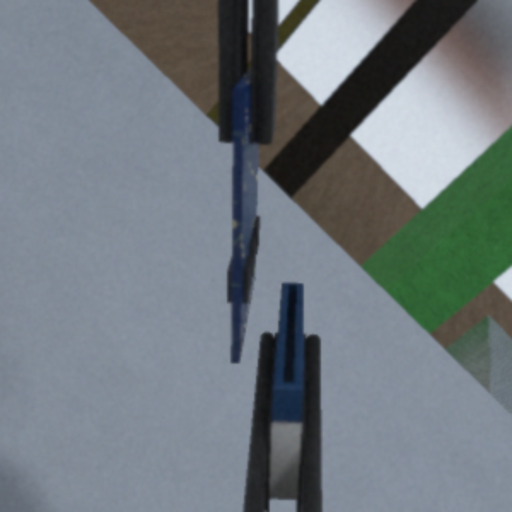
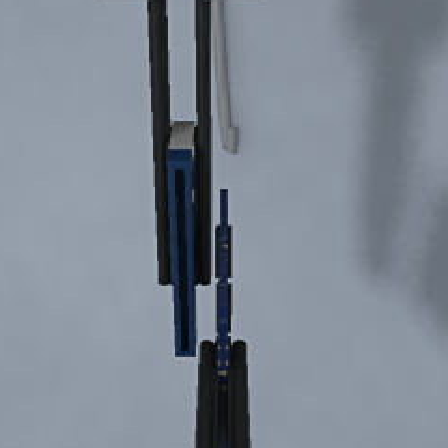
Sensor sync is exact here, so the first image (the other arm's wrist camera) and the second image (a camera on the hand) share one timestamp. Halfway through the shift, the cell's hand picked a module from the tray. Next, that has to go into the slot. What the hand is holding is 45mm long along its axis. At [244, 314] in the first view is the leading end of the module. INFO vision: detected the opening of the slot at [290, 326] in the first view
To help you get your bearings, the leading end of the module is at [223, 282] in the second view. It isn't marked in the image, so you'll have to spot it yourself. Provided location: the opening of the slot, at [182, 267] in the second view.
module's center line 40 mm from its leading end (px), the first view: [248, 105]
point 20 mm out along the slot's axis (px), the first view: [295, 228]
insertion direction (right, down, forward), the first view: [-0.04, 0.88, 0.47]
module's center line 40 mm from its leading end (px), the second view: [223, 391]
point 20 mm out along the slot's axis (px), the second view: [178, 314]
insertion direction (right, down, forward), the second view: [0.00, -0.62, 0.78]
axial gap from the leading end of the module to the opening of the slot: 0.7 mm
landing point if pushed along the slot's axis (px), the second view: [223, 281]
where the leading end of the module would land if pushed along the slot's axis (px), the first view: [244, 317]
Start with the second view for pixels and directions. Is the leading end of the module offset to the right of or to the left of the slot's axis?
right
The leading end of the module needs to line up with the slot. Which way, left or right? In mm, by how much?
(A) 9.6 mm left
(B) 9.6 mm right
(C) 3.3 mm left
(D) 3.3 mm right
A
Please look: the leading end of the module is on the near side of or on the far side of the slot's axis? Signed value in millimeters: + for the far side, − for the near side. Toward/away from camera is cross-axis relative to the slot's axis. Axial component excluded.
3.1
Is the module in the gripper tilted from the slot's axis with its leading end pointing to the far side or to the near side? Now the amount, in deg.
near side, 1 degree
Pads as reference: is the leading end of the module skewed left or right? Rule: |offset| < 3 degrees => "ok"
ok
